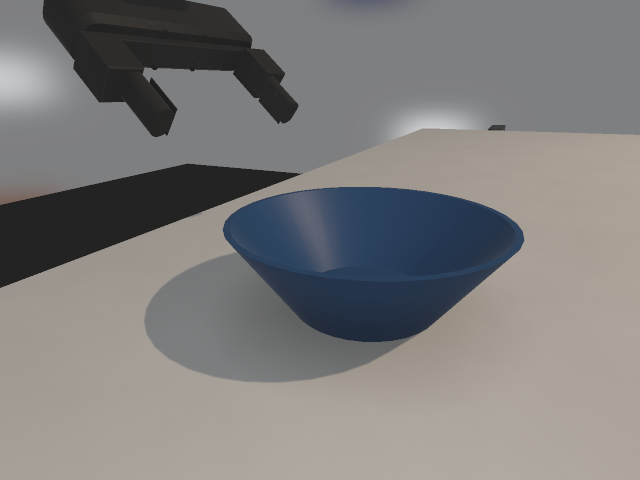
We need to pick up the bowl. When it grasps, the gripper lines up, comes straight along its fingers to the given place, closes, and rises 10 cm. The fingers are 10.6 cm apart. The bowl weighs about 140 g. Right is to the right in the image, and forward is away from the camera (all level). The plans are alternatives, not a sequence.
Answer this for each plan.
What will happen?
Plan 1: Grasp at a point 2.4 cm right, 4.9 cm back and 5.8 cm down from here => It slips out as the fingers close.
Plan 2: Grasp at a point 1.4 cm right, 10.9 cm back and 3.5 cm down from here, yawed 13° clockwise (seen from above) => The fingers miss it, and close on air.
